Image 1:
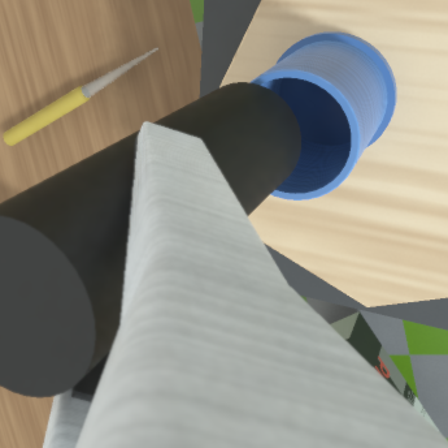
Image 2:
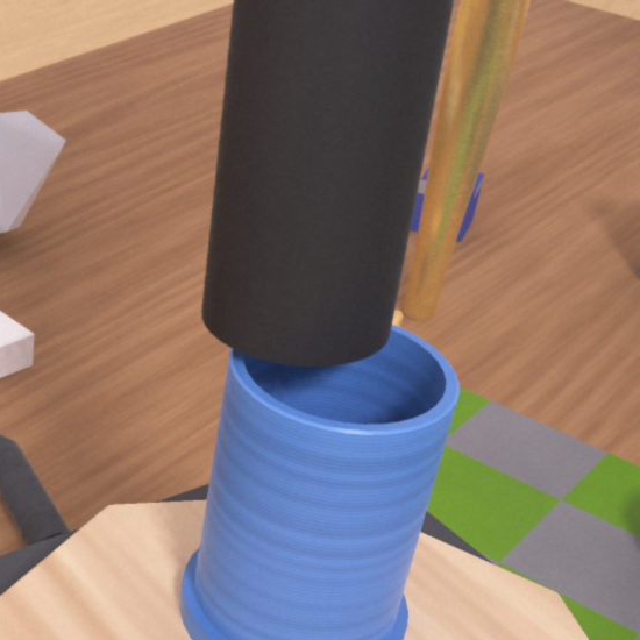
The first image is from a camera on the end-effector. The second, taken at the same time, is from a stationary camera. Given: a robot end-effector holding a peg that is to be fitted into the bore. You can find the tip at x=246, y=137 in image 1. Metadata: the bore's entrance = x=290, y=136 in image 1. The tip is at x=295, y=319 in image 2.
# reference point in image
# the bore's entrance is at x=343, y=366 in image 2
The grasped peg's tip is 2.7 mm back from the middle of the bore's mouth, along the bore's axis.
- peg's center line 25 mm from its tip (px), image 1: x=206, y=166
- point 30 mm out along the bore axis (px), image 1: x=254, y=174
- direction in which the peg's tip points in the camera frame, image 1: [0.47, -0.24, 0.85]
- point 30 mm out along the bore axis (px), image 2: x=384, y=177
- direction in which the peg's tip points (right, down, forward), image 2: [-0.02, 0.83, 0.55]
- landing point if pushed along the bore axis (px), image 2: x=292, y=335
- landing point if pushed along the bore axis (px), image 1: x=249, y=134

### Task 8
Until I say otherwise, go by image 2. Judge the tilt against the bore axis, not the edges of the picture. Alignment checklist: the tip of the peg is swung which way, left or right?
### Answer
right

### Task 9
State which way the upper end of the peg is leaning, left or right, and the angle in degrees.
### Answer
Left, 2 degrees

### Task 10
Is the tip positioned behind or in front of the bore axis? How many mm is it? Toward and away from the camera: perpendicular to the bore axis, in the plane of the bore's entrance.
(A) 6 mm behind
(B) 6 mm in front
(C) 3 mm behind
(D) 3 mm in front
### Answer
A

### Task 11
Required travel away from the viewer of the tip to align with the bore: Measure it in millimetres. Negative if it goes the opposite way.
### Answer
-6

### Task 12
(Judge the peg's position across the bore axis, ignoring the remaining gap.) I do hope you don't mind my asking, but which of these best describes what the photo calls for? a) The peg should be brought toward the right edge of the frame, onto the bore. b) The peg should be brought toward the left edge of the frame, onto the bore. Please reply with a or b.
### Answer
a

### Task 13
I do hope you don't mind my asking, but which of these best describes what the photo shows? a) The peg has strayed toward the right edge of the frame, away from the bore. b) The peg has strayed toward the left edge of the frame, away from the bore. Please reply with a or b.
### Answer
b

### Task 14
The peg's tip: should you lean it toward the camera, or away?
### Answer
away

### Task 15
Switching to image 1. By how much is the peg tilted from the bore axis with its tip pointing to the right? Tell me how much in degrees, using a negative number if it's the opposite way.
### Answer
3

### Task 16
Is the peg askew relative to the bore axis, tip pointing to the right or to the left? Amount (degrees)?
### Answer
3° right
